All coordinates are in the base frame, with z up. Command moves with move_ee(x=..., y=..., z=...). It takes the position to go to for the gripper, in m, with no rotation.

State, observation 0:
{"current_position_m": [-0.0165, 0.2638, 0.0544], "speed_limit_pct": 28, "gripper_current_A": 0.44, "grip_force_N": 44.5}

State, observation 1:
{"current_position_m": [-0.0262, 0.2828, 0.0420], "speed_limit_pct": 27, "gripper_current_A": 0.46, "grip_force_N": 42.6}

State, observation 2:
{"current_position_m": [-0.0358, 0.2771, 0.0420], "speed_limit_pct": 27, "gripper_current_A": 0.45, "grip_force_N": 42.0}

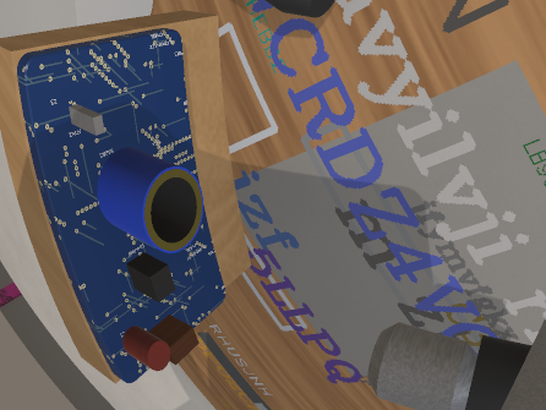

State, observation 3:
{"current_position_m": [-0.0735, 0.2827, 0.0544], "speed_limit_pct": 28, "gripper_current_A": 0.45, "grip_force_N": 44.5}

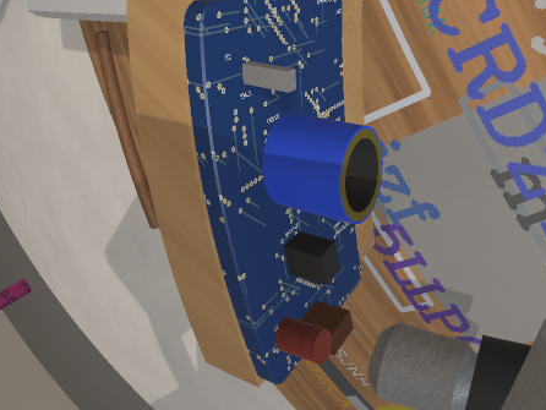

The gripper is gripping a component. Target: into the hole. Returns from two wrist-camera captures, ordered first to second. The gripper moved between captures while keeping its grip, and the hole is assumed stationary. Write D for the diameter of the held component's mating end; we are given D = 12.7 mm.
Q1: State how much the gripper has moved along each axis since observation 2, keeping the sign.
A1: [-0.0377, 0.0056, 0.0124]
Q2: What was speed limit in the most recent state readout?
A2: 28%
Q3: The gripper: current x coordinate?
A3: -0.0735
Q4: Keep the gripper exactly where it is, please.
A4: move_ee(x=-0.0735, y=0.2827, z=0.0544)
